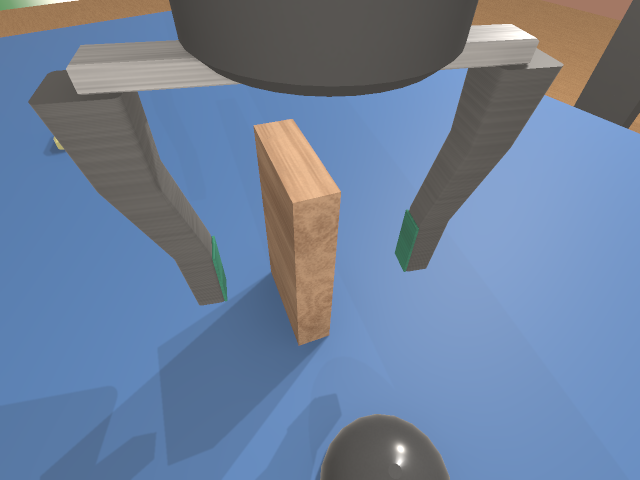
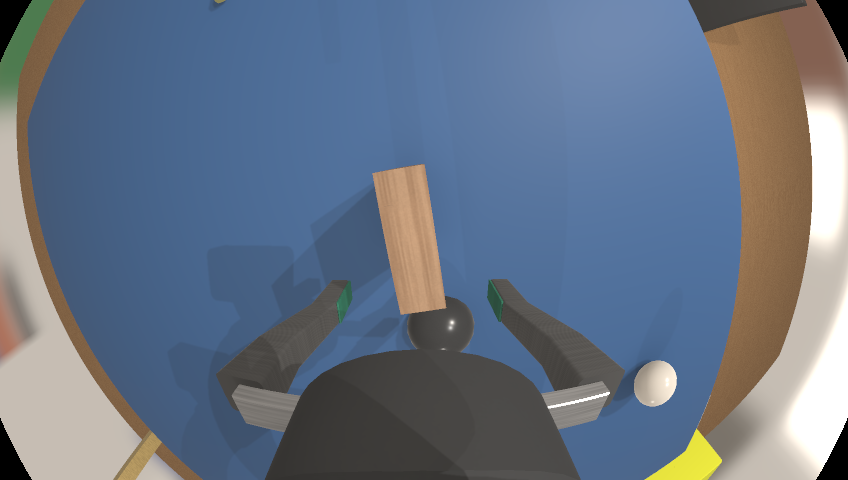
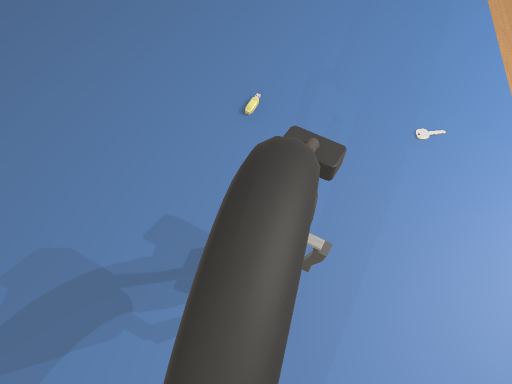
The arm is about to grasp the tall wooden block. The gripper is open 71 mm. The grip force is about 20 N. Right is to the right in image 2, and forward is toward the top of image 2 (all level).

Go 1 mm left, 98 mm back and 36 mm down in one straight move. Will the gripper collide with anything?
No
